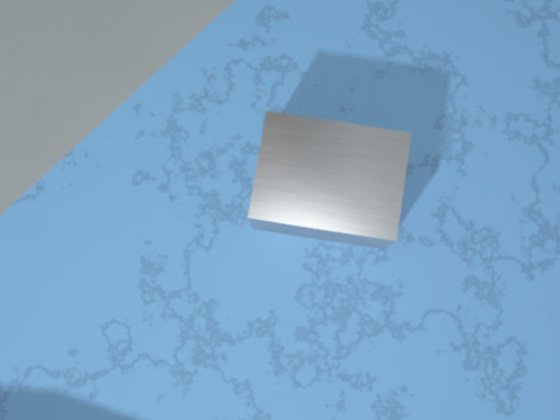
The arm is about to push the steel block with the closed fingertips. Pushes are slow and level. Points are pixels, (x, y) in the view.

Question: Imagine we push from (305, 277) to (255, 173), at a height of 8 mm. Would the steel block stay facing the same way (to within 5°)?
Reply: No
